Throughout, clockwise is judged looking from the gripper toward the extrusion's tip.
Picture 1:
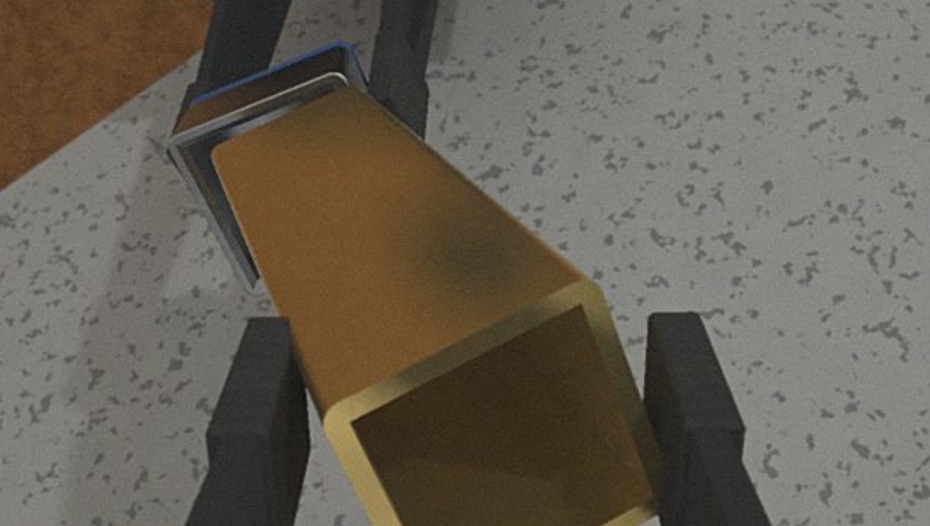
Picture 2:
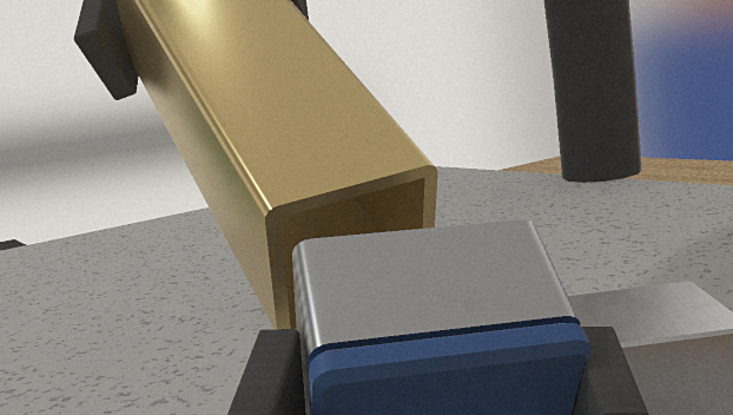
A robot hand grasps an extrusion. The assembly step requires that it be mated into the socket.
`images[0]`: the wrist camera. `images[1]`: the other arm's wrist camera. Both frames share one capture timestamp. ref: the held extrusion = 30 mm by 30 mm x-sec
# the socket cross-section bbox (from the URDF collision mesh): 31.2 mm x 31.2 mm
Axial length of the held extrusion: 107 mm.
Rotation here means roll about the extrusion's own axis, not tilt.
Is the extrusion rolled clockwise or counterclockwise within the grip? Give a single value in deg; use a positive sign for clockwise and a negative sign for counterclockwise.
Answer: -21
